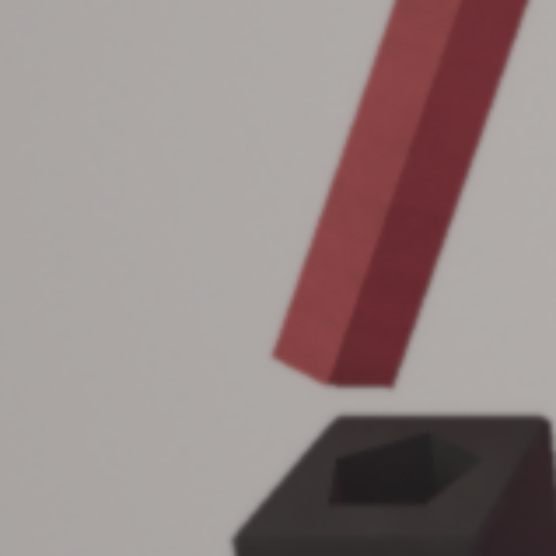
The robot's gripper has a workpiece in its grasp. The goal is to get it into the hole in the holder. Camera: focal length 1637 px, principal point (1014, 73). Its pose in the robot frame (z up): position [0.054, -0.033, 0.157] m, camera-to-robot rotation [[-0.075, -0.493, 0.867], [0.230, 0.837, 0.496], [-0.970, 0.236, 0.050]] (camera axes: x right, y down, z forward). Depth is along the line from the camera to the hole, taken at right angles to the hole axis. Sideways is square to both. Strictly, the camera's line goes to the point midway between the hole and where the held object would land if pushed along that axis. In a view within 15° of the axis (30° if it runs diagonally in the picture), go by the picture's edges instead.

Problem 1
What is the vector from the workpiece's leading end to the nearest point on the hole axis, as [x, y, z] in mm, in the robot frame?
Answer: [-10.8, -0.7, -7.5]
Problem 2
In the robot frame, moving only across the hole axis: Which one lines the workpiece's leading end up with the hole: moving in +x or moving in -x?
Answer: -x
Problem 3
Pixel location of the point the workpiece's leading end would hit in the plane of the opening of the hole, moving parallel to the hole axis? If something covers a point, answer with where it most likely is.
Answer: (338, 389)
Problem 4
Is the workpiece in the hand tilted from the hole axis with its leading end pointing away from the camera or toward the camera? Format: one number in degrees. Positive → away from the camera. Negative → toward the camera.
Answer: -5
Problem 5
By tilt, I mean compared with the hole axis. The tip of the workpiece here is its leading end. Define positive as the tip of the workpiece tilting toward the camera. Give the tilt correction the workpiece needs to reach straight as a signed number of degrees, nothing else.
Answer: -5
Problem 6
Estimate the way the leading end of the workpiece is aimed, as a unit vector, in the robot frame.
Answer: [-0.41, 0.73, 0.55]
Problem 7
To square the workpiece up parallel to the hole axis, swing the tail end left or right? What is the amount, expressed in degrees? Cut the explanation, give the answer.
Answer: left, 24°
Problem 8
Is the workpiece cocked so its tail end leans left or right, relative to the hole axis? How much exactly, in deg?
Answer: right, 24°
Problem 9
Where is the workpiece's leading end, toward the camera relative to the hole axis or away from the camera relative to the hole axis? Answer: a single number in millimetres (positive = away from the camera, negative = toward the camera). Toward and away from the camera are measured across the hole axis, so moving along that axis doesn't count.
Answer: 13
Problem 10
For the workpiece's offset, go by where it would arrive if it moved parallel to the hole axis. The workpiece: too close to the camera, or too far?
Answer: Too far
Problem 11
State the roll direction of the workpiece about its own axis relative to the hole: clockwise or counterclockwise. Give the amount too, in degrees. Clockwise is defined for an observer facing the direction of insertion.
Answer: clockwise, 22°
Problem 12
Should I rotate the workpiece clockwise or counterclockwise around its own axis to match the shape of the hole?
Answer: counterclockwise
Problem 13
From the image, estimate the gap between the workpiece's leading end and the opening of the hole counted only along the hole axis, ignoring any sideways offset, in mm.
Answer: 2 mm
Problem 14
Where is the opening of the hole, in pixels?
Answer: (401, 471)
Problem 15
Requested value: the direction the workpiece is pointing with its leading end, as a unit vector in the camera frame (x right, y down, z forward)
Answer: [-0.34, 0.94, 0.03]
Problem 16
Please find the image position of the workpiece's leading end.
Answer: (335, 367)
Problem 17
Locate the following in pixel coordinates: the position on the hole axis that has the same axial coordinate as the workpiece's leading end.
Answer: (398, 447)
